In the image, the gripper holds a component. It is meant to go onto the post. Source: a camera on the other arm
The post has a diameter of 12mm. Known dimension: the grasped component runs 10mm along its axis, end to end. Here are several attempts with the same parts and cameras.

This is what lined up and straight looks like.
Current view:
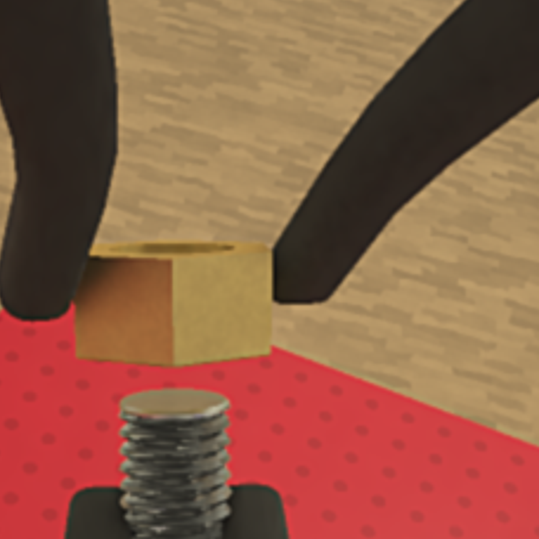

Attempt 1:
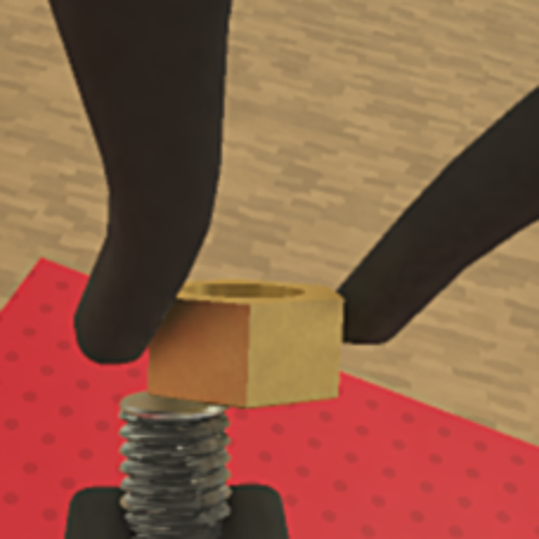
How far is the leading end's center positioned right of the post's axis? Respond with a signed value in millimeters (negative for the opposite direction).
7
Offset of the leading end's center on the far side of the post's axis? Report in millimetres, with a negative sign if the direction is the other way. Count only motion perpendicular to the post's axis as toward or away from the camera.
2
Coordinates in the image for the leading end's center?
(239, 387)
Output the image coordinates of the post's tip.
(174, 399)
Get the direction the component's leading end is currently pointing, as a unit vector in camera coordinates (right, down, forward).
[-0.02, 0.96, 0.27]

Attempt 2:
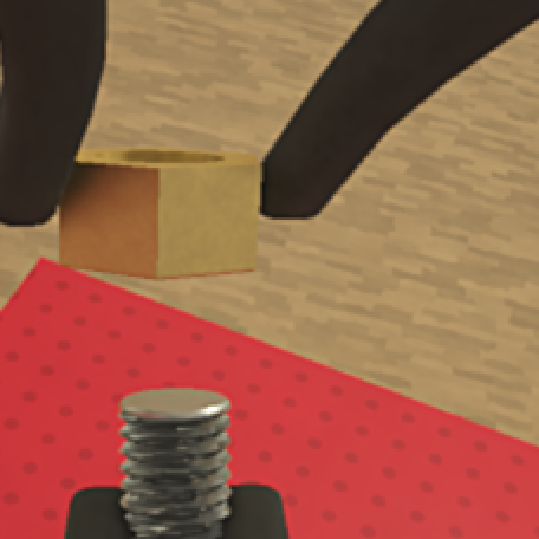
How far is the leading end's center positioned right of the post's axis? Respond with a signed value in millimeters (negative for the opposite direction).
-1
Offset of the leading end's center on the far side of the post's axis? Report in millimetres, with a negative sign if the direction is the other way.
2
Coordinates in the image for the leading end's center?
(158, 259)
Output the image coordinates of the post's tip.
(174, 399)
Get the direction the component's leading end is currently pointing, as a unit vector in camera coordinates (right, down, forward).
[-0.03, 0.94, 0.35]

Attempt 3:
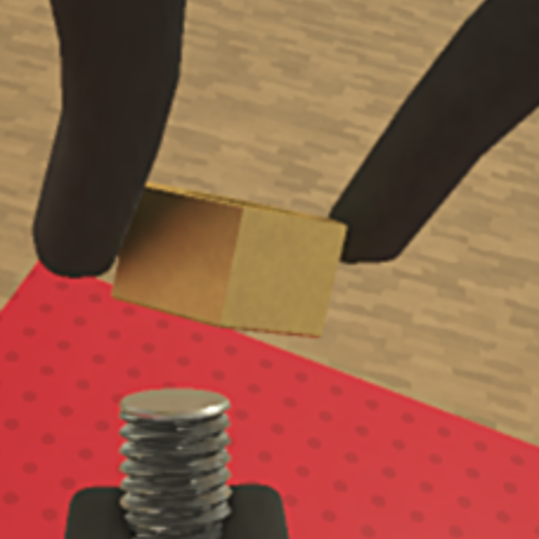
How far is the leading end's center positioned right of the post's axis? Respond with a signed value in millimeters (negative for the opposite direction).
4
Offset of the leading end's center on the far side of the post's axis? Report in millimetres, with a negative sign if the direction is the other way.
-9
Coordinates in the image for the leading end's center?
(214, 310)
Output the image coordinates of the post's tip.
(174, 399)
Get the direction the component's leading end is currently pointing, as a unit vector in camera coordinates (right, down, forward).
[-0.19, 0.95, 0.26]

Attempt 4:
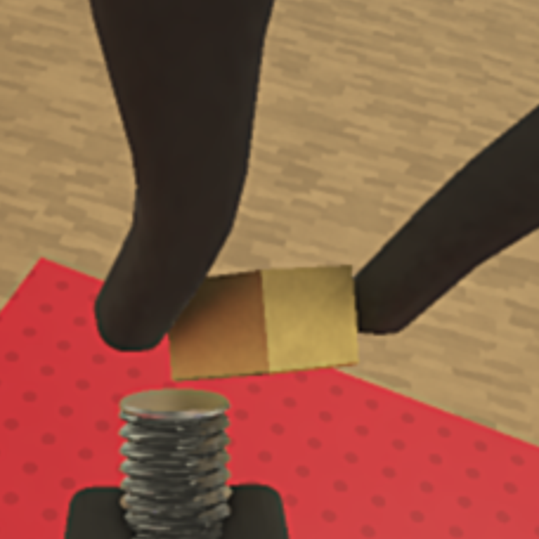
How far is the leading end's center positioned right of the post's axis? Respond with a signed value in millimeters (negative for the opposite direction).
9
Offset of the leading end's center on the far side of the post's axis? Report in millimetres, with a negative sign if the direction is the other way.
4
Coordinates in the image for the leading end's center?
(261, 372)
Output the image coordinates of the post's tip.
(174, 399)
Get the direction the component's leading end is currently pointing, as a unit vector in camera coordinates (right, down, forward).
[0.09, 0.99, 0.10]

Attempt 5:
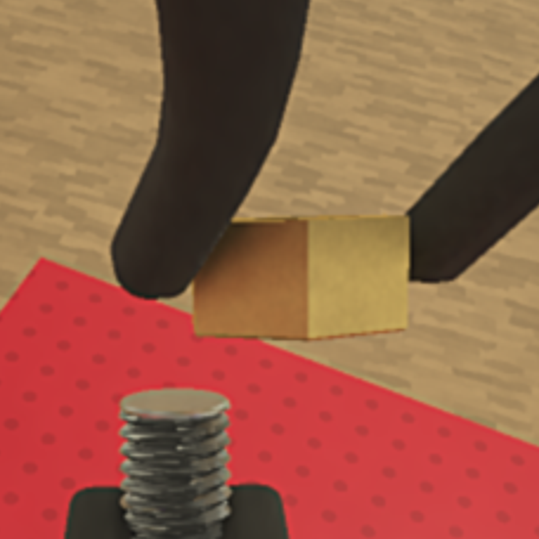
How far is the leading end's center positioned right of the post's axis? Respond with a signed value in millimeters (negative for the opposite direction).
12
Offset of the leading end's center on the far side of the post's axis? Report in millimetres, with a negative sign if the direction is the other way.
-8
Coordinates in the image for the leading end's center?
(294, 327)
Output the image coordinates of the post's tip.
(174, 399)
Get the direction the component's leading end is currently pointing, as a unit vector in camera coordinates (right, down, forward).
[0.03, 0.97, 0.23]

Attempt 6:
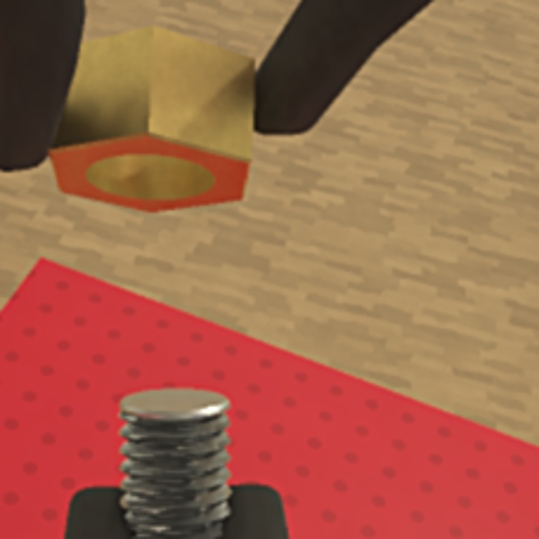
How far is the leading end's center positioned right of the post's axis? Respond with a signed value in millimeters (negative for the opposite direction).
-2
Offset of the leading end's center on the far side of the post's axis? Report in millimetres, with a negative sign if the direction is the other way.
0
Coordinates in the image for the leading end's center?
(150, 178)
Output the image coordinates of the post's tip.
(174, 399)
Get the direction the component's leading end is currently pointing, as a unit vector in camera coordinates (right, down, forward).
[-0.04, 0.99, -0.10]

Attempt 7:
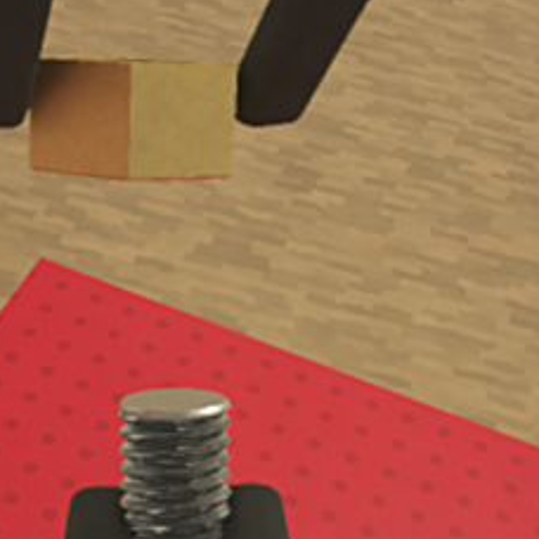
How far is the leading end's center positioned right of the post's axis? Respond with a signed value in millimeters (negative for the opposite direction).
-4
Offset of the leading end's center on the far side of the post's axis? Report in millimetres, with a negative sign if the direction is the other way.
2
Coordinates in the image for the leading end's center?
(132, 168)
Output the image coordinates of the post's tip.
(174, 399)
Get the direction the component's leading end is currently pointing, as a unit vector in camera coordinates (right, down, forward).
[-0.04, 0.93, 0.36]
